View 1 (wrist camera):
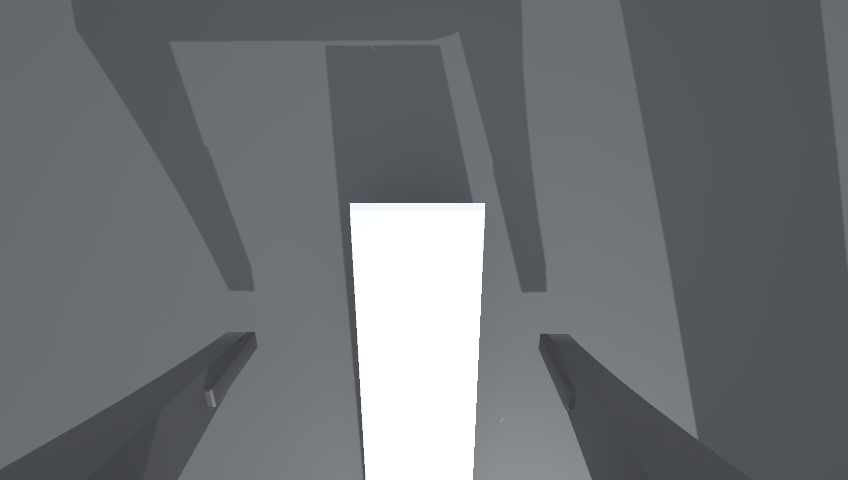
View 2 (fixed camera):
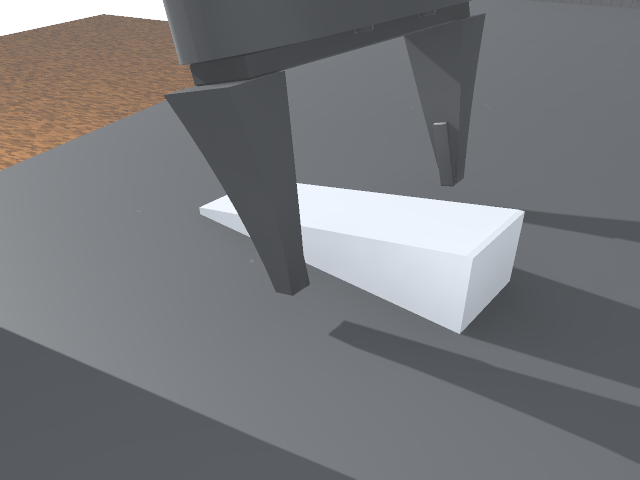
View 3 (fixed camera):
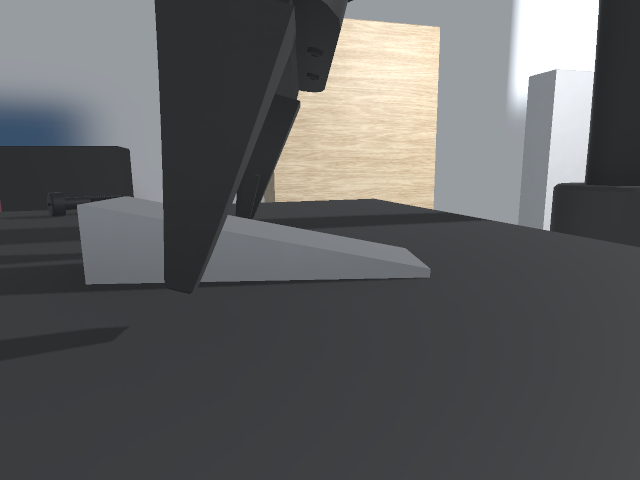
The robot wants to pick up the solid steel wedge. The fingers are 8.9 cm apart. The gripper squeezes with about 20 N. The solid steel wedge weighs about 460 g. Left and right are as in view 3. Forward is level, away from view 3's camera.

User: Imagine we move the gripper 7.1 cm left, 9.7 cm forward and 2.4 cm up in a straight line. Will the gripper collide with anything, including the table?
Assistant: Yes.
